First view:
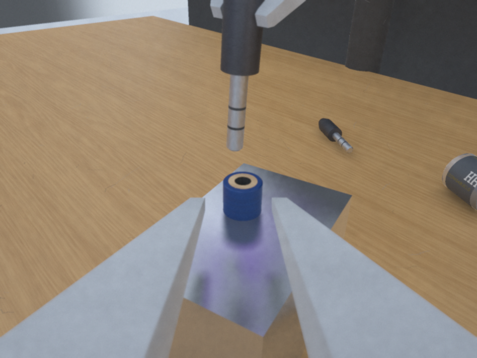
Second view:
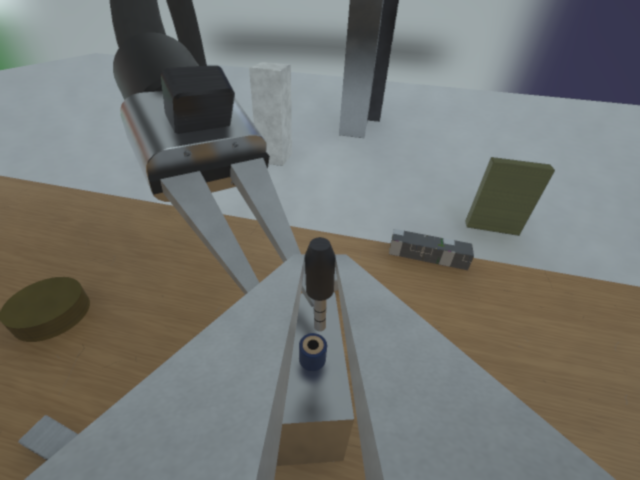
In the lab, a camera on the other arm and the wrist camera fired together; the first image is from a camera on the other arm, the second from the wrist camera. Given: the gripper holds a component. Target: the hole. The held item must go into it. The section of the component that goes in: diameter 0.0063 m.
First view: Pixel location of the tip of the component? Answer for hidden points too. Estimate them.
[234, 148]
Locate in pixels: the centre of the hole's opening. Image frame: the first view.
[242, 181]
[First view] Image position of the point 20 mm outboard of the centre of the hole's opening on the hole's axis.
[243, 134]
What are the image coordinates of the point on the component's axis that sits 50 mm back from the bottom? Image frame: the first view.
[243, 6]
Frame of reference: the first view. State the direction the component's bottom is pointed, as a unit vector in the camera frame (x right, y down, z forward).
[-0.06, 0.85, 0.52]
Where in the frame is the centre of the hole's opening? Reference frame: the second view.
[313, 344]
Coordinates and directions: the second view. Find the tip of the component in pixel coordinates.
[319, 327]
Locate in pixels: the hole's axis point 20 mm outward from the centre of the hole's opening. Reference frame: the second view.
[314, 322]
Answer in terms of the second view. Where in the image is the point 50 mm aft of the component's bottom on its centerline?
[319, 258]
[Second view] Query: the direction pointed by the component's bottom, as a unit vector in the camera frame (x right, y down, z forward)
[0.00, 0.77, 0.64]
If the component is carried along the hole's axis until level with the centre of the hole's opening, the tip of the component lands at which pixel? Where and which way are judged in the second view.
[318, 342]
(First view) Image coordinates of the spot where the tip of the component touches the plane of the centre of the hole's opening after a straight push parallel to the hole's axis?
[234, 180]
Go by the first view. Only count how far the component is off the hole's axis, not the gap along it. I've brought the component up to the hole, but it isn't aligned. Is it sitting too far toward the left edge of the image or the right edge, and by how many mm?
The left edge, 3.5 mm
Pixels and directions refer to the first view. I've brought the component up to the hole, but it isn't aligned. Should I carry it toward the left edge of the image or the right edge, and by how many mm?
The right edge, 3.5 mm
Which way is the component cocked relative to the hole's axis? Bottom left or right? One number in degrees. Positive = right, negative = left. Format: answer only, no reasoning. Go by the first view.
-3
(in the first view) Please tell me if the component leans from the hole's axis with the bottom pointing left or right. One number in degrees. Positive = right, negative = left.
-3
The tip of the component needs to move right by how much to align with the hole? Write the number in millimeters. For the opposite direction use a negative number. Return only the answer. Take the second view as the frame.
-3.1
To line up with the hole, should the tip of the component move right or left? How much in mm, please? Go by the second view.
Left, 3.1 mm
